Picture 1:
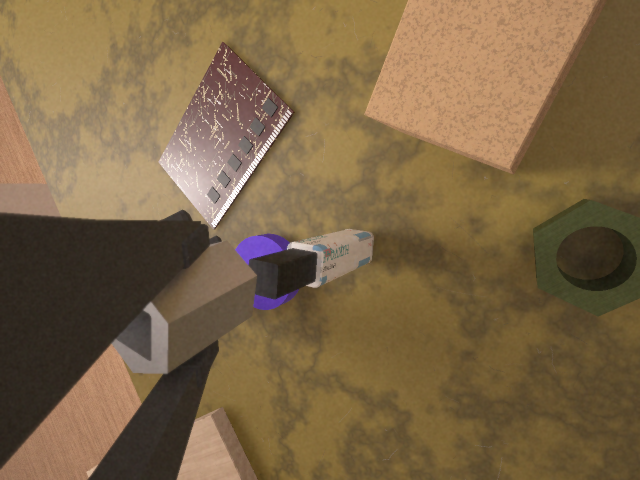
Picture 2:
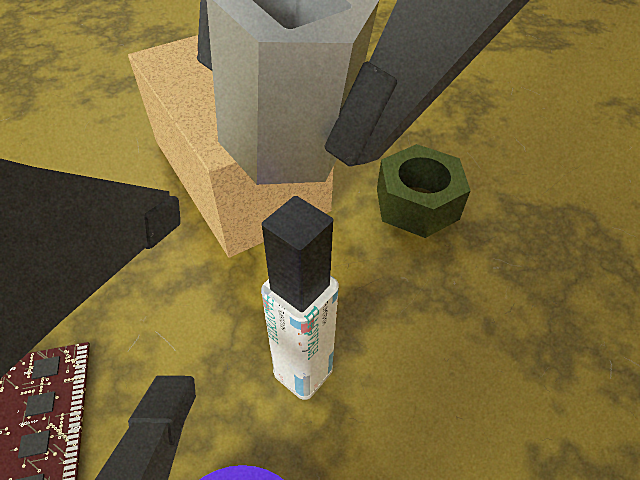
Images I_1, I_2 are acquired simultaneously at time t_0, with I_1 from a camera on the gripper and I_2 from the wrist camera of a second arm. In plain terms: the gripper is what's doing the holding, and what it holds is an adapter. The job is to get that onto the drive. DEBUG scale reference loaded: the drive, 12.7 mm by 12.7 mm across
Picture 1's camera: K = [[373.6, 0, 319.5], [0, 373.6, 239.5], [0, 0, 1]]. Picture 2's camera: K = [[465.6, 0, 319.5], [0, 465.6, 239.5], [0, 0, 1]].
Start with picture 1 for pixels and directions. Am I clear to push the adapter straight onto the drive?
Not yet. Swing the adapter's tail end 7.4° up in the image and 3.4° toward the camera, pivoting on its leading end. Roll it 10.7° counterclockwise, as seen from its tail end. Move the adapter 3.2 mm down in the image and 3.1 mm away from the camera. Then slide it straight on.
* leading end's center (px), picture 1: [224, 281]
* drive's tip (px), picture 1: [262, 279]
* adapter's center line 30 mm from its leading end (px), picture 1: [134, 326]
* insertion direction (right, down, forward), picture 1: [0.47, -0.12, 0.87]
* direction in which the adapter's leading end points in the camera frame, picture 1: [0.48, -0.26, 0.84]
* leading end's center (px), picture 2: [284, 141]
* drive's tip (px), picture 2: [297, 221]
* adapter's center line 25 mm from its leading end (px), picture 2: [293, 30]
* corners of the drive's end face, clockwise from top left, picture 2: [259, 223], [295, 194], [334, 219], [300, 251]
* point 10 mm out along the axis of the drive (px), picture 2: [296, 191]
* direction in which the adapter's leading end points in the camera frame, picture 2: [-0.12, 0.55, 0.82]
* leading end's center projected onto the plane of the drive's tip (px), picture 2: [288, 209]
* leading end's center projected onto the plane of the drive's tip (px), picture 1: [266, 268]
